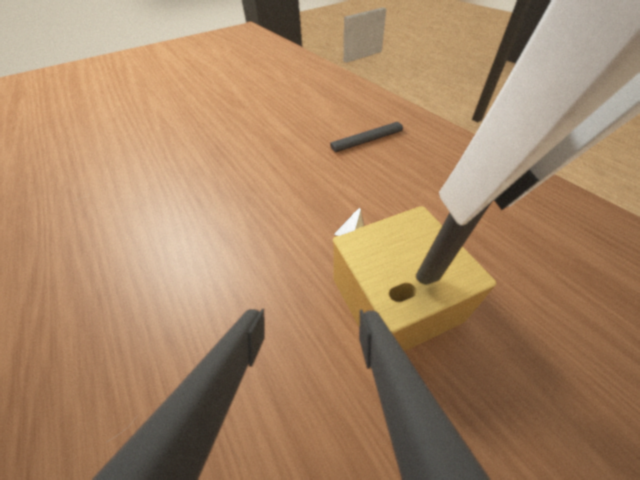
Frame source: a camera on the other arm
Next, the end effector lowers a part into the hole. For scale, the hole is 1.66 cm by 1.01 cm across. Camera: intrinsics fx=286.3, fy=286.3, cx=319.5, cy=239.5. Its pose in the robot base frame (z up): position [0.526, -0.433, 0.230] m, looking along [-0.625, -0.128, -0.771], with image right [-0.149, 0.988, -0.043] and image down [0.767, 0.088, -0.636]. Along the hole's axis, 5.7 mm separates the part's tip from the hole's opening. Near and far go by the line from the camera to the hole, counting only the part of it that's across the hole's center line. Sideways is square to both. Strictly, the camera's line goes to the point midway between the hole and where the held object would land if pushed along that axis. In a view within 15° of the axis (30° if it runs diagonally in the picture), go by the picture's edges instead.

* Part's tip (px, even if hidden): (428, 276)
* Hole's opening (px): (402, 292)
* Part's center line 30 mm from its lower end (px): (449, 240)
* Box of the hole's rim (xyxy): [388, 282, 416, 302]
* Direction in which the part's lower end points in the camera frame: [-0.08, 0.68, 0.73]
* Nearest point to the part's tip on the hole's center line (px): (404, 287)
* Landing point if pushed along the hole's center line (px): (425, 282)
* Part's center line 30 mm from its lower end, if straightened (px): (443, 243)
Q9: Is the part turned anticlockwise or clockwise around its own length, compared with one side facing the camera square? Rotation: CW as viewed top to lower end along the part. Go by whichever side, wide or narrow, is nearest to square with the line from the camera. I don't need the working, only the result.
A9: Clockwise
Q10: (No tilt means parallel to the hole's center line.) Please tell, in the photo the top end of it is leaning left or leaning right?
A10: right
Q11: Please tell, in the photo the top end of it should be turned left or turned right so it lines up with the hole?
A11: left
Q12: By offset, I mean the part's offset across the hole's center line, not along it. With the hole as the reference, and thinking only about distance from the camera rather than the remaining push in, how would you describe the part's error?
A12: Further from the camera than the target
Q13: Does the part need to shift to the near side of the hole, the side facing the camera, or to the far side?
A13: near
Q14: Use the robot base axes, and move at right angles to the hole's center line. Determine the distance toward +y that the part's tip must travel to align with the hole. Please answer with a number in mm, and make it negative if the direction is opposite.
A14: -13.1
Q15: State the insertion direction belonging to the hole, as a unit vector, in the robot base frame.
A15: [0.00, 0.00, -1.00]
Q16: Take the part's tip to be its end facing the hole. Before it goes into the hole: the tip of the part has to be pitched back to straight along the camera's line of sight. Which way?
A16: Away from the lens
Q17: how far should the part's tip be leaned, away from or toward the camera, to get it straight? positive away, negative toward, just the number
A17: +6°
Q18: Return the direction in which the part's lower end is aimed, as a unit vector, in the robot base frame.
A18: [0.08, -0.11, -0.99]
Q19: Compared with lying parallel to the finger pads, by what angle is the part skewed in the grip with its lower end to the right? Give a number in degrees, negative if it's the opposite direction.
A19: -8
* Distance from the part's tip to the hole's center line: 15.5 mm
